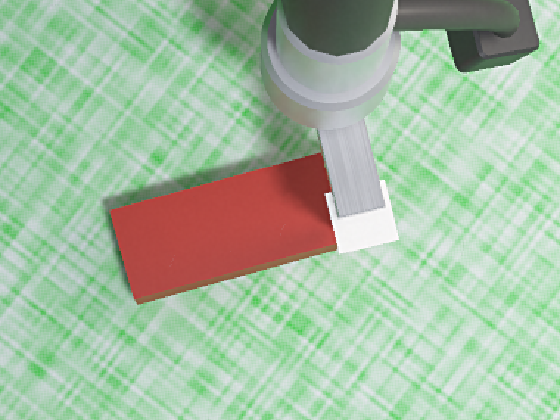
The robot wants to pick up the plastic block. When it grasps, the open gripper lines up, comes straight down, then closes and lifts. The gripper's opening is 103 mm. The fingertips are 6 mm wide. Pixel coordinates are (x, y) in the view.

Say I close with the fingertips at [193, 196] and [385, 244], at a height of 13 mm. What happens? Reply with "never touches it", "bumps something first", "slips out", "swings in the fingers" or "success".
bumps something first
